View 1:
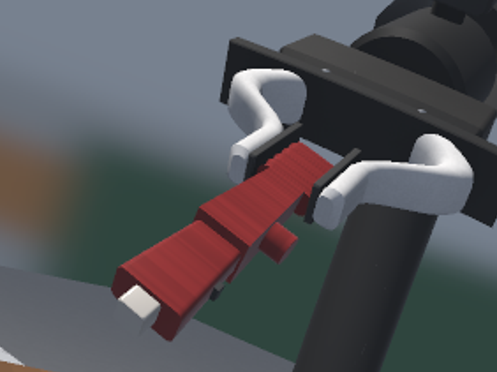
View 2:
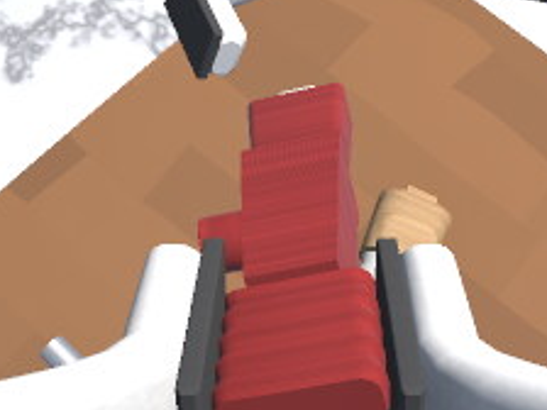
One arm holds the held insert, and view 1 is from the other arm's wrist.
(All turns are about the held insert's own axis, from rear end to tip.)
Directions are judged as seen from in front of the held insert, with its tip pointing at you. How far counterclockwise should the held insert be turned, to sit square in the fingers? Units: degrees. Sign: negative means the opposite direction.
13
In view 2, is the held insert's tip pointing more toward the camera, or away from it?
Away
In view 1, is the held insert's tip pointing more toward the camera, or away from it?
Toward
